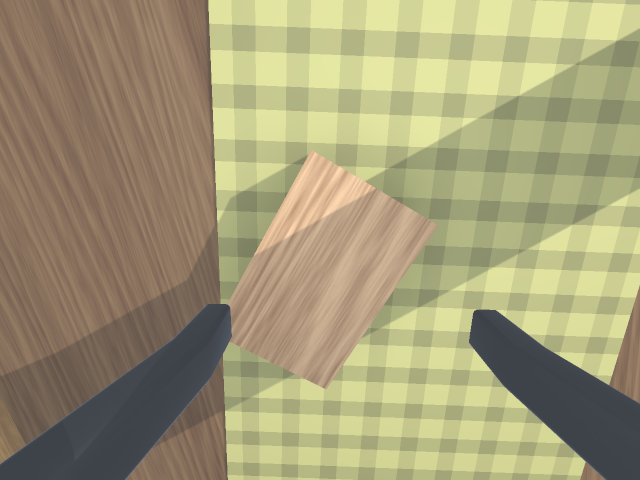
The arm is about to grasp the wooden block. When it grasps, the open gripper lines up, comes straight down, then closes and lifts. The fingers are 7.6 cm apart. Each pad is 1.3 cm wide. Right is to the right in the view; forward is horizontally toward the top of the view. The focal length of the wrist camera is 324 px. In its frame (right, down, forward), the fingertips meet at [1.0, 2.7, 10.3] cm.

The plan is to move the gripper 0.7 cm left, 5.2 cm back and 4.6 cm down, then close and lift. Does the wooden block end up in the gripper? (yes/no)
no
